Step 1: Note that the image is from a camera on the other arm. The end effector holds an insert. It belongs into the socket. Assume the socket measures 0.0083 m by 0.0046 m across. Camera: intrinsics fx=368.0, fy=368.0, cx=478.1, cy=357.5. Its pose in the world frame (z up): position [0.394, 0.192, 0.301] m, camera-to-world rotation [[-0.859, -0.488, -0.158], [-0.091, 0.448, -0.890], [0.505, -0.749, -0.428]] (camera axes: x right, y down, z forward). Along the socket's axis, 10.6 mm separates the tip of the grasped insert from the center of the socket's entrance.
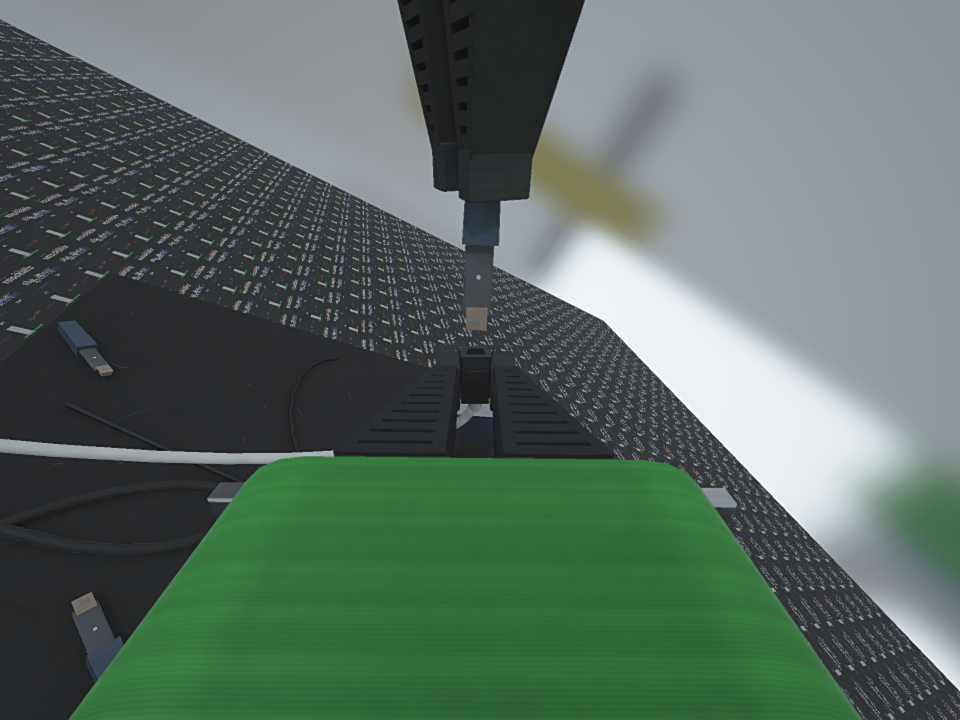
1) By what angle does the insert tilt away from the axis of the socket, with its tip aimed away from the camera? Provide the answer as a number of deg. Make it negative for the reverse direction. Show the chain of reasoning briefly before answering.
If it were straight, the insert would be seen about 62° from end-on
It's seen about 70° from end-on
Its rear end leans 70 - 62 = 8° away from the camera, so its tip points towards the camera
=> -8
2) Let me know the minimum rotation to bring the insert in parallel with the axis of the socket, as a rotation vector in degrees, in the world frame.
[-8, 1, 4]
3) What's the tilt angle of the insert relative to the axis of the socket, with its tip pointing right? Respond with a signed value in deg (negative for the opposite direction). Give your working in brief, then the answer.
Tip at (475, 328)
30 mm back along its center line: (479, 247)
If it were straight, that would be at (476, 250)
The difference has a component of 2.8 px right
At about 2.88 px/mm, that's 2.8 / 2.88 = 1.0 mm
Its rear end leans asin(1.0 / 30) = 2° that way, so its tip points left
=> -2
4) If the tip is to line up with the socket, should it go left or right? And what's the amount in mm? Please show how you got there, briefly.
Tip at (475, 328), socket at (475, 351)
Gap along the axis ≈ 10.6 mm
Pushed straight in, it lands at (475, 351)
Its miss has a component of 0.2 px left
Scale that way ≈ 2.49 px/mm
Offset = 0.2 / 2.49 = 0.1 mm
=> Right, 0.1 mm
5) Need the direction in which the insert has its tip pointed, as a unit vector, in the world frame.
[-0.47, 0.05, -0.88]
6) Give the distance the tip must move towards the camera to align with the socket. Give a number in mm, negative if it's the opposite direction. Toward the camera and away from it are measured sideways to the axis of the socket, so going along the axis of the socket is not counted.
-0.1
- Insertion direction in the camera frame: [-0.02, 0.84, 0.54]
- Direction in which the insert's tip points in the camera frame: [-0.05, 0.91, 0.41]
